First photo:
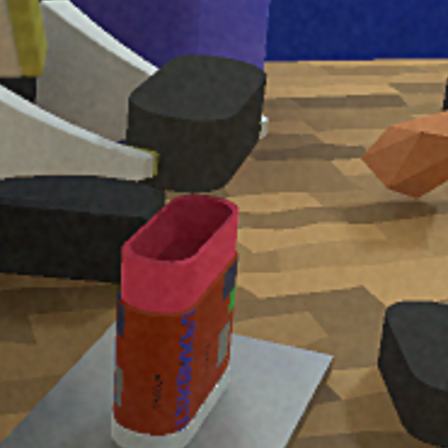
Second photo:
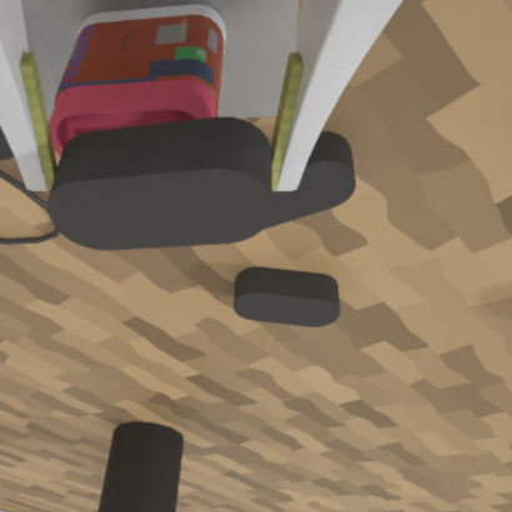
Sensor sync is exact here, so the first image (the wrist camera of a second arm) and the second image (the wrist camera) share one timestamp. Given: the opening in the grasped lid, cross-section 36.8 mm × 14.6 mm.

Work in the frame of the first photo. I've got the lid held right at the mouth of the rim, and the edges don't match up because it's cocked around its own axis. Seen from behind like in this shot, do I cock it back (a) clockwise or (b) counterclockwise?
a
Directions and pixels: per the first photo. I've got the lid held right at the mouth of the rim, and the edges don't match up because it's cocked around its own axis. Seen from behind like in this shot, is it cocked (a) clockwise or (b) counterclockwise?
b
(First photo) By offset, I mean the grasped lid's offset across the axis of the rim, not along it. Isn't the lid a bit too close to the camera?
No
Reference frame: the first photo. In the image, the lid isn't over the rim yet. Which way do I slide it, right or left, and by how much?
Left, 1.2 mm
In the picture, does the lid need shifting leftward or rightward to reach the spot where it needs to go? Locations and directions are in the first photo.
It needs shifting leftward.
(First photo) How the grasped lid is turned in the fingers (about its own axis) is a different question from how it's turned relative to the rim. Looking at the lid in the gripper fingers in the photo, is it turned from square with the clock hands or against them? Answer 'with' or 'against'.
against
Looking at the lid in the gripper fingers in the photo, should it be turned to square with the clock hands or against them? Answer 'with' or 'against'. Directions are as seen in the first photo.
with
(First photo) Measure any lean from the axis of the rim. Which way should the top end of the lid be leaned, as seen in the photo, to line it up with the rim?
Left
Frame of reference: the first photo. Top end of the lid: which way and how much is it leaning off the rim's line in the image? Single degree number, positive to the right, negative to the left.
2°
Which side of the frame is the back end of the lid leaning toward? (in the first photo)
Right
